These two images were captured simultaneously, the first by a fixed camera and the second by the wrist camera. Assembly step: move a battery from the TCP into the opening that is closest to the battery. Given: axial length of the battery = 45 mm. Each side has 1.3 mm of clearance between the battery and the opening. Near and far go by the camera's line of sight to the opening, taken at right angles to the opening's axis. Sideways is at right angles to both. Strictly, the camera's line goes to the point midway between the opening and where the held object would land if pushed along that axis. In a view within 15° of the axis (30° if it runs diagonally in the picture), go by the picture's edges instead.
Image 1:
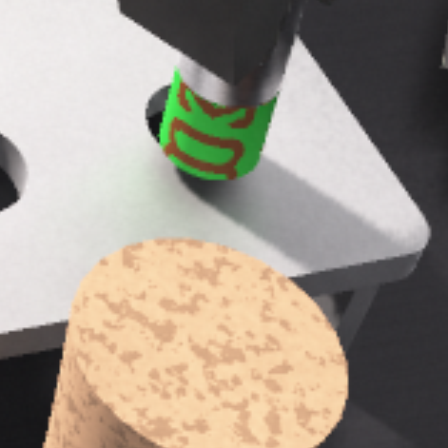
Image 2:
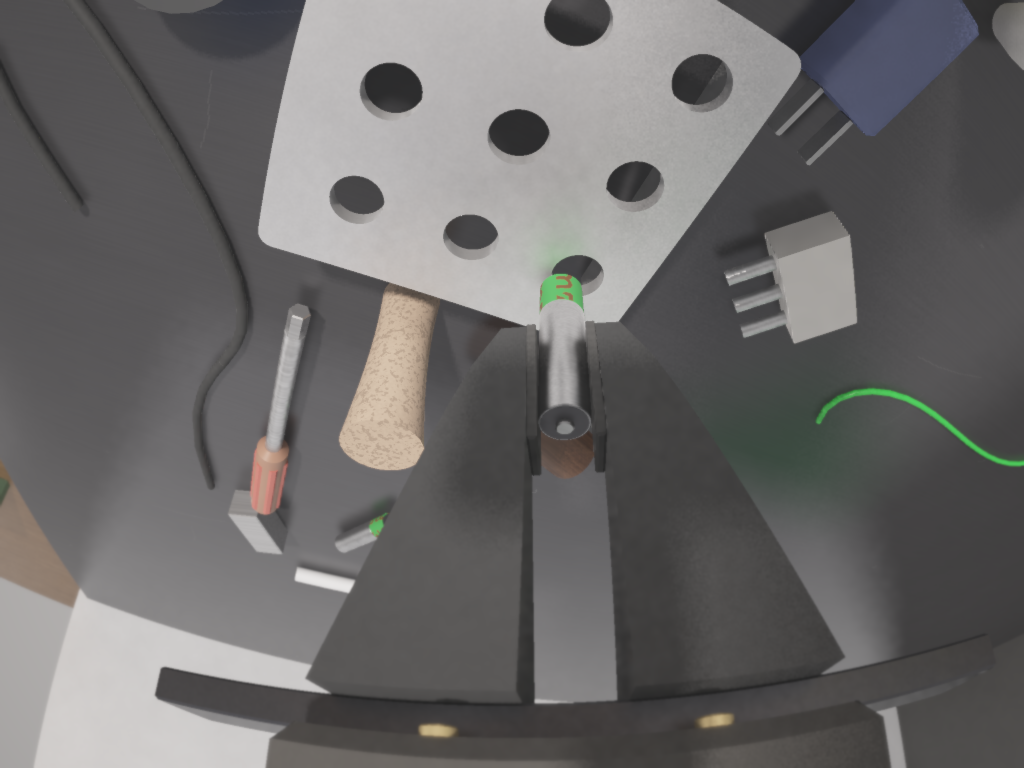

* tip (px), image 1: (208, 146)
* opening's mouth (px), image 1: (206, 125)
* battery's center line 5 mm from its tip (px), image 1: (218, 112)
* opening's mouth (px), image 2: (577, 276)
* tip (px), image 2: (560, 290)
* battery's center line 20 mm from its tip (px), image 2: (562, 342)
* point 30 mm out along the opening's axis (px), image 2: (586, 364)
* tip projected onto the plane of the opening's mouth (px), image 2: (560, 285)
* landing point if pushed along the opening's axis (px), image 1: (203, 159)
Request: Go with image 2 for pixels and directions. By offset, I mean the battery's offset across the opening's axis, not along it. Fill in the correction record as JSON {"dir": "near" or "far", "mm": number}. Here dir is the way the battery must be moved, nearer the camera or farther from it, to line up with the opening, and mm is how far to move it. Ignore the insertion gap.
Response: {"dir": "near", "mm": 2.4}
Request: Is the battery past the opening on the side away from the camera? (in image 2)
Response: Yes
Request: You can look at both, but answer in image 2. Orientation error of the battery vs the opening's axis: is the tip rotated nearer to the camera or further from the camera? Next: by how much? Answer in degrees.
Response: 4.1° further
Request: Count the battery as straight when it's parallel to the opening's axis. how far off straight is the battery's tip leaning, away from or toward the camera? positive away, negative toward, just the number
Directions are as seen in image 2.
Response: +4.1°
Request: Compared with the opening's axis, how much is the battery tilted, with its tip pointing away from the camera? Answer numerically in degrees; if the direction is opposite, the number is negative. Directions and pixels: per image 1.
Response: -0.2
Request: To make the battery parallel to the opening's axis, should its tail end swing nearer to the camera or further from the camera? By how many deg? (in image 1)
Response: 0.2° nearer
